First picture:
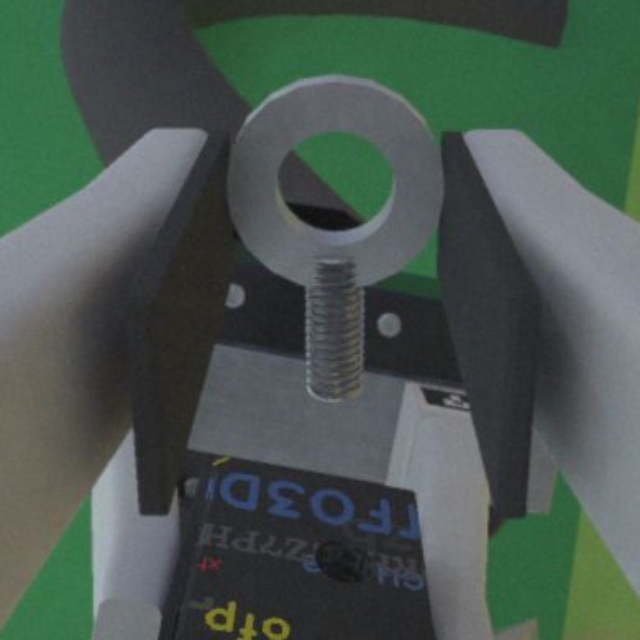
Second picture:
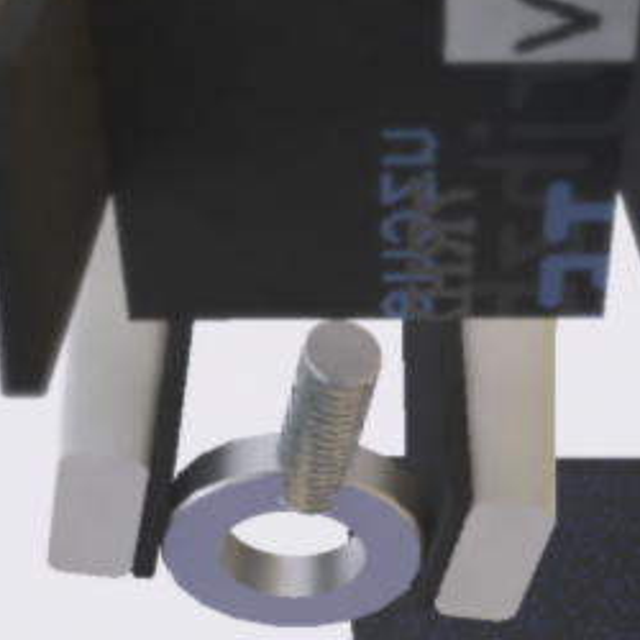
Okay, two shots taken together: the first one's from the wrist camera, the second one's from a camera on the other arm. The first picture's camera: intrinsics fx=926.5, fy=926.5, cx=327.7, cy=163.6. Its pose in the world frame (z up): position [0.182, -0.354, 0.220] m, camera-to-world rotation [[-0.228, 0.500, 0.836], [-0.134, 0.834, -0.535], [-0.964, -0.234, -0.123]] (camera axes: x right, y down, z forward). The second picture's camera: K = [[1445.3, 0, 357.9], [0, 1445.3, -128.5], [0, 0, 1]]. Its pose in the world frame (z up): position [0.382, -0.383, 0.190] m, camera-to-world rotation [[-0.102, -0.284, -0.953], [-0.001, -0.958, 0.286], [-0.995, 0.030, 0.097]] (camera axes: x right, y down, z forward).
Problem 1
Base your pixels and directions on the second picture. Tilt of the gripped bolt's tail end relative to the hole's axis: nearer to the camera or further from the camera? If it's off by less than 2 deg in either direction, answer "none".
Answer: none
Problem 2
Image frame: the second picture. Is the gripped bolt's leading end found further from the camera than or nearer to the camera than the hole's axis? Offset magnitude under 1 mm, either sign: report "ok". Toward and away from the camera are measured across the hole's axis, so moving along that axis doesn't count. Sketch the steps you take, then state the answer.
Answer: Tip at [343, 350], hole at [419, 131]
Gap along the axis ≈ 20.5 mm
Pushed straight in, it lands at [338, 133]
Its miss has a component of 1.6 px nearer to the camera
Scale that way ≈ 10.49 px/mm
Offset = 1.6 / 10.49 = 0.2 mm
Answer: ok
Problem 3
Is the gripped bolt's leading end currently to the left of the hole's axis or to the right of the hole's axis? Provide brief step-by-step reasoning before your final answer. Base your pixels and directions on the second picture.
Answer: Tip at [343, 350], hole at [419, 131]
Gap along the axis ≈ 20.5 mm
Pushed straight in, it lands at [338, 133]
Its miss has a component of 81.6 px to the left
Scale that way ≈ 15.56 px/mm
Offset = 81.6 / 15.56 = 5.2 mm
Answer: left
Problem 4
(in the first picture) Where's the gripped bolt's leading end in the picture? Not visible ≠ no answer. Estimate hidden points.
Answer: [334, 388]
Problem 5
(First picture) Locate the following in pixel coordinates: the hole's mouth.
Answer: [344, 560]
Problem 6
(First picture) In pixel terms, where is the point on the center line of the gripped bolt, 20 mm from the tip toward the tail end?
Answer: [335, 207]
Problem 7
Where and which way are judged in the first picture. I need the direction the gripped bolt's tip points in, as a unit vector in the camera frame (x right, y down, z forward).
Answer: [0.00, 0.96, 0.29]
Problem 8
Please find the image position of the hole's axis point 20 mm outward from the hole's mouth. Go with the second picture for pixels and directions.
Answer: [416, 344]
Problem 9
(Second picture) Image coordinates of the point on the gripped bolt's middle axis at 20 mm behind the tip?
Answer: [298, 515]
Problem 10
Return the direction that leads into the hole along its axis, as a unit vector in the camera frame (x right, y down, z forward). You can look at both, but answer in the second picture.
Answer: [-0.01, -0.85, -0.52]
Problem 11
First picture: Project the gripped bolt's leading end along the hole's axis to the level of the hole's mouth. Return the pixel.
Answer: [298, 552]
